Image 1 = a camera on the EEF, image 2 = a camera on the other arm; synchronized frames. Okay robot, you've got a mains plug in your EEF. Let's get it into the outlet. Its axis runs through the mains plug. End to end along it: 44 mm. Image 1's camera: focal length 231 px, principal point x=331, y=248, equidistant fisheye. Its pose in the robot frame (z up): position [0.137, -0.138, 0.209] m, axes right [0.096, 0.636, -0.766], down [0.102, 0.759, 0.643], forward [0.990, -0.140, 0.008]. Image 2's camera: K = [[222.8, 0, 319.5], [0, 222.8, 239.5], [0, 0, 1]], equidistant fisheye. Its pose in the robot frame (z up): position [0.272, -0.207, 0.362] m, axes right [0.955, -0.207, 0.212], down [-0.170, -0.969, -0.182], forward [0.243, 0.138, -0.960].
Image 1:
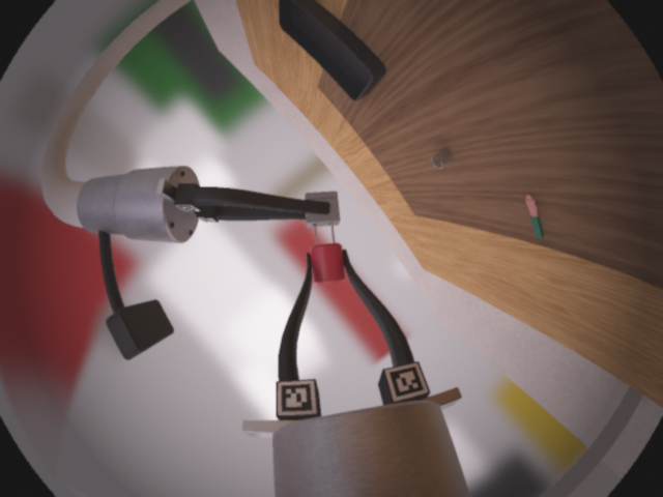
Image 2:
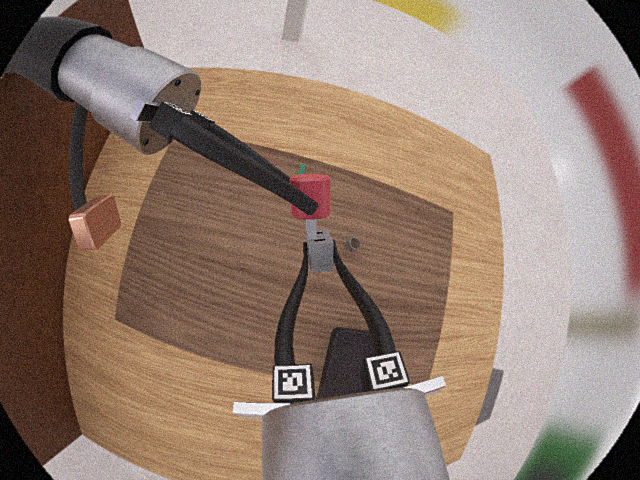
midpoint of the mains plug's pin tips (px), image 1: x=323, y=223
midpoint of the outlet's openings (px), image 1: x=323, y=224
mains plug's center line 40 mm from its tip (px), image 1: x=329, y=276
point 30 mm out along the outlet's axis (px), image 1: x=326, y=262
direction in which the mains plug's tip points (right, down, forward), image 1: [-0.11, -0.99, 0.06]
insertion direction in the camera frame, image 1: [-0.09, -0.99, 0.11]
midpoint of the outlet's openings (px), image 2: x=318, y=236
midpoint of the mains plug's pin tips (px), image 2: x=311, y=236
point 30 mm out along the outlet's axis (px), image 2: x=316, y=197
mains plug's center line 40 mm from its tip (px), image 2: x=310, y=182
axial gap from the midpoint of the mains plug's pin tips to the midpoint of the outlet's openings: 0.9 mm
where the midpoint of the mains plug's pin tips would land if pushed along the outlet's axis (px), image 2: x=311, y=237
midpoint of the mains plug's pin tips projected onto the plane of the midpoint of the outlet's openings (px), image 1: x=323, y=222
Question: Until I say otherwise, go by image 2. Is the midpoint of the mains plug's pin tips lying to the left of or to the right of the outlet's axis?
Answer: left
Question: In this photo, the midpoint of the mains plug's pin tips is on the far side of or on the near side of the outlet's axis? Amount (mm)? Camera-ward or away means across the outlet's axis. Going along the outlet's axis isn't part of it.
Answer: near side, 0.6 mm
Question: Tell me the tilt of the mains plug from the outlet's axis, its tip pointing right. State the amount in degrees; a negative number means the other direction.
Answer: -3
